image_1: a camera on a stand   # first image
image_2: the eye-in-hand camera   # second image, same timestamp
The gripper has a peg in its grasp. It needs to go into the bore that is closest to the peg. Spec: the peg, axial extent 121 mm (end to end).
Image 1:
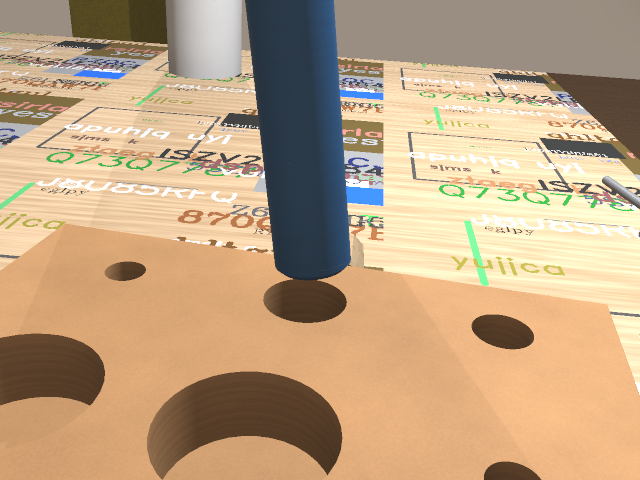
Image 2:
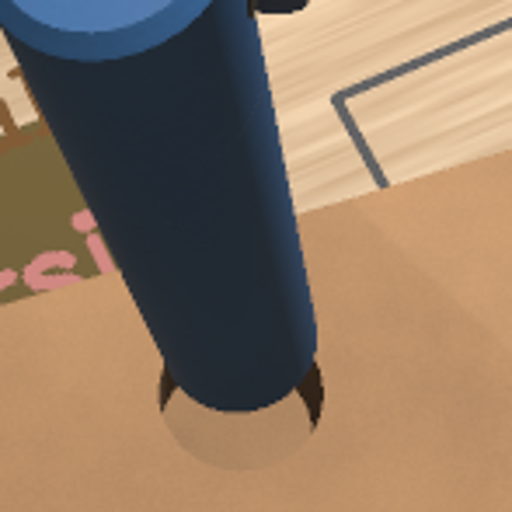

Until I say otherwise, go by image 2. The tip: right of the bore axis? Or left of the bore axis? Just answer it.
left

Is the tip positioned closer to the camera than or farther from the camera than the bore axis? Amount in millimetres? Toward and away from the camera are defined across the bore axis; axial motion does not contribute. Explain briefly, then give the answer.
Image 2: tip at [240, 343], bore at [240, 391]
Image 1: tip at [313, 266], bore at [305, 299]
Let g be the gap along the axis, d the offset away from image 2's camera, and s the offset to the right in image 2
s ≈ -1.0 mm
In image 2 it looks 8.5 mm out along the axis: 0.32 g + 0.95 d + 0.01 s = 8.5
In image 1 it looks 11.9 mm out along the axis: 0.85 g + 0.42 d - 0.31 s = 11.9
Solving: g = 11.0 mm, d = 5.2 mm
Final answer: farther, 5.2 mm

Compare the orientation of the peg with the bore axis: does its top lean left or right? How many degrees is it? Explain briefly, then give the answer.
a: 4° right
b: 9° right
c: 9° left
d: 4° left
Tip at [240, 343]
50 mm back along its center line: [200, 223]
If it were straight, that would be at [254, 221]
The difference has a component of 53.6 px left
At about 6.94 px/mm, that's 53.6 / 6.94 = 7.7 mm
Its top leans asin(7.7 / 50) = 9° that way, so its tip points right
Final answer: c
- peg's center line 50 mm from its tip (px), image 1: [300, 127]
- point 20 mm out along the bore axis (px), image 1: [307, 249]
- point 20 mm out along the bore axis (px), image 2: [245, 354]
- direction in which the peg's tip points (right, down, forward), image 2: [0.20, 0.28, 0.94]
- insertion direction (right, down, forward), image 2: [0.05, 0.28, 0.96]
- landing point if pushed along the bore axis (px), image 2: [238, 364]
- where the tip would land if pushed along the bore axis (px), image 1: [311, 292]

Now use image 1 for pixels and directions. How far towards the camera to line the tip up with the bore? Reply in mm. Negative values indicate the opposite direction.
+4.9
